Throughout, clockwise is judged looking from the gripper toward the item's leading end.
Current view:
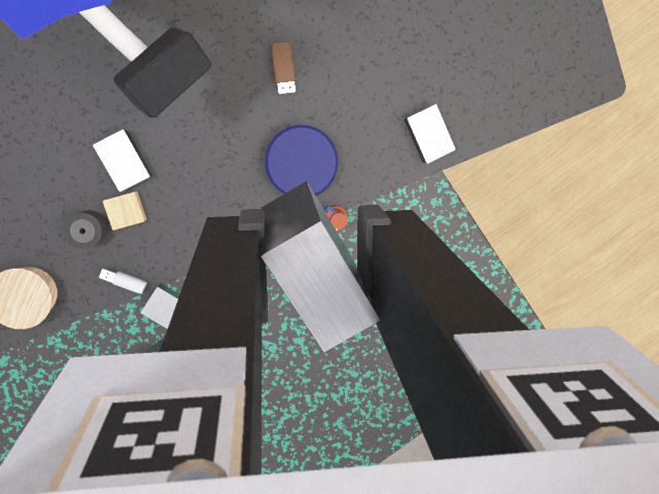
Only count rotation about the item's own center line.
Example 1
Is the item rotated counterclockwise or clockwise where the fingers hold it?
counterclockwise
